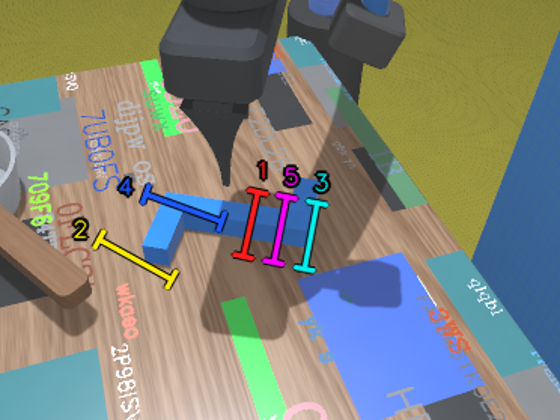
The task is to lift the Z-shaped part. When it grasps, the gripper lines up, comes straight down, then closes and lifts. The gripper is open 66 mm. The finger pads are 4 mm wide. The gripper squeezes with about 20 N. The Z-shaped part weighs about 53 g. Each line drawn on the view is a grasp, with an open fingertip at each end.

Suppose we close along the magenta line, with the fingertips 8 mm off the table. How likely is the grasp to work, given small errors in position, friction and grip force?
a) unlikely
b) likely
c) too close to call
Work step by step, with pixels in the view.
Open fingertips: (273, 262) and (286, 196)
Way in: clear.
The fingers overlap it by 10 mm from their tips.
Width at the pads: 17 mm
Once gripped, the pads press on it head-on.
Weight: about 53 g
Center of mass: (236, 219), 34 mm horizontally from the middle of where it's gripped
The pads can hold that.
Answer: b
